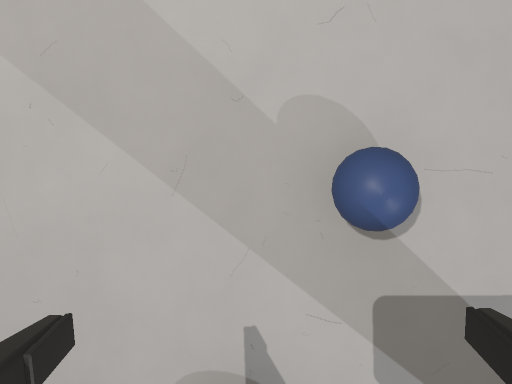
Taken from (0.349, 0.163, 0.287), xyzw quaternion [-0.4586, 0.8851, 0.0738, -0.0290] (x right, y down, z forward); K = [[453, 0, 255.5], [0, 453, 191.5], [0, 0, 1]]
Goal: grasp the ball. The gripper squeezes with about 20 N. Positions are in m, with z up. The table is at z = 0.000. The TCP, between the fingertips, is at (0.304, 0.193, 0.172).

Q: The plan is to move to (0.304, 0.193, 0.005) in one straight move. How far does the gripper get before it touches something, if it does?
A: About 0.127 m

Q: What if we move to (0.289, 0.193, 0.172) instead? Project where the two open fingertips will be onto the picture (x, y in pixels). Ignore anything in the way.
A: (107, 369) and (492, 364)

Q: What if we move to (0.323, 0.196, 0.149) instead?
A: (62, 254) and (394, 247)

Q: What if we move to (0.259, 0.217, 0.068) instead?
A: (177, 328) and (382, 325)

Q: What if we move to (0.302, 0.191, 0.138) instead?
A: (124, 282) and (429, 277)

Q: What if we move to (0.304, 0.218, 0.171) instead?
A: (6, 375) and (384, 370)
